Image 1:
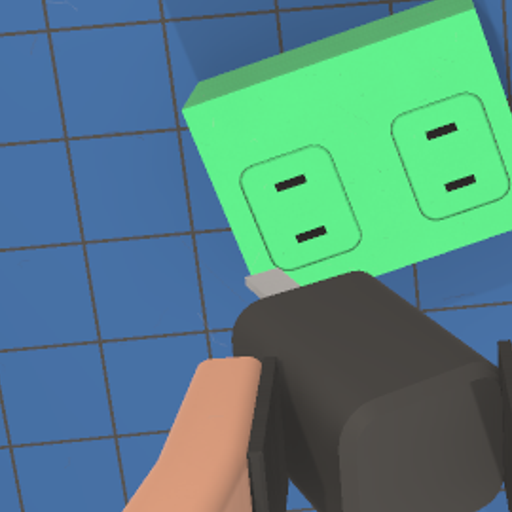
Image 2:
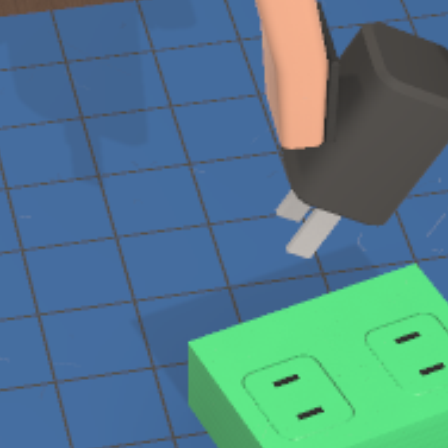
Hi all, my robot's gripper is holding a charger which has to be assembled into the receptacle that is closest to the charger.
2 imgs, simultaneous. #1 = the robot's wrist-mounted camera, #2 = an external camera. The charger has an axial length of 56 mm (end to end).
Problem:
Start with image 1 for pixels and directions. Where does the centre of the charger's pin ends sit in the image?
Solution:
(264, 308)

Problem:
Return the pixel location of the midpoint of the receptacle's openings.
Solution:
(301, 208)

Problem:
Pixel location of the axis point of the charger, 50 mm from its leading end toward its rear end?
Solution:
(410, 442)

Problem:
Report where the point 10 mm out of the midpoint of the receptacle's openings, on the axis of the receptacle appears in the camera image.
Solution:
(297, 226)

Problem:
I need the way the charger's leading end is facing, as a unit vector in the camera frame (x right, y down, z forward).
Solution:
[-0.55, -0.21, 0.81]

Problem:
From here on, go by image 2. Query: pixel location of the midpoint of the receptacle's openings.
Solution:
(298, 396)

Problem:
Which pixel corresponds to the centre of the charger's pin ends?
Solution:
(291, 235)

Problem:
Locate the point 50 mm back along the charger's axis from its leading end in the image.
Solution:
(406, 82)

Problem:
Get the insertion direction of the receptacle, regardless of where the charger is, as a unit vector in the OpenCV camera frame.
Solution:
[-0.03, 0.67, 0.74]

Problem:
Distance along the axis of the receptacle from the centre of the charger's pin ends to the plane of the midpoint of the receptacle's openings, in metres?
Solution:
0.053 m

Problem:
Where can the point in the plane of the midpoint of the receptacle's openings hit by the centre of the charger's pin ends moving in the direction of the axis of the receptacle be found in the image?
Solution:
(286, 392)

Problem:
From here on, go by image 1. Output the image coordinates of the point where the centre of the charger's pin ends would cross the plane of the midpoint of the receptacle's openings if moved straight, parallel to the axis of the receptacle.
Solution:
(289, 201)

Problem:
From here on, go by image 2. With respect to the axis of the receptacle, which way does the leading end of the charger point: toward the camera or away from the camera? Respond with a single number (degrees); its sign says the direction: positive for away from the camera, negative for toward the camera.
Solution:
-6

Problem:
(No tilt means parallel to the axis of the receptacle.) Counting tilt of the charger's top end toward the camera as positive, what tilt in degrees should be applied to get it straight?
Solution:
6°

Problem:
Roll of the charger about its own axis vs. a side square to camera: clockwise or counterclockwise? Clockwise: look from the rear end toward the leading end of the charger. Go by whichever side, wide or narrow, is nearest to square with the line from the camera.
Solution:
Counterclockwise

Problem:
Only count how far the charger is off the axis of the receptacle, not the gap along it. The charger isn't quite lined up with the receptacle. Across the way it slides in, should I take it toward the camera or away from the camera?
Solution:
toward

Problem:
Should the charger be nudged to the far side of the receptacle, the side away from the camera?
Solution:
No

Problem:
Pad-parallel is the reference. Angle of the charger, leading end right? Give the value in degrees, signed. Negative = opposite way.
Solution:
-29

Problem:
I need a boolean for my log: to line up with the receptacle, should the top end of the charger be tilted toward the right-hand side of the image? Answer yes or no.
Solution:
no

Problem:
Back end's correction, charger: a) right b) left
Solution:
b

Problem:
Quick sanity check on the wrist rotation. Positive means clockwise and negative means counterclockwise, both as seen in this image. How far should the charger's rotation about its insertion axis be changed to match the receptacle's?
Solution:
-17°

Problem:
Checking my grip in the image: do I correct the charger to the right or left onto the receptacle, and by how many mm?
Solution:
Right, 3 mm

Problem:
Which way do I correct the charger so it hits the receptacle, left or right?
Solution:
right

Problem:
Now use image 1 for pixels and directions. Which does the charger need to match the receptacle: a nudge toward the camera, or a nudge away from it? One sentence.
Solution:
It needs a nudge away from the camera.

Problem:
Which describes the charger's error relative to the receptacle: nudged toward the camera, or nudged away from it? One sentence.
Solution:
It's nudged toward the camera.

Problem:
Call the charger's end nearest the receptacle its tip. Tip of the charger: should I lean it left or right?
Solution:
Right.

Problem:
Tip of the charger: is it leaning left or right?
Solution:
Left.
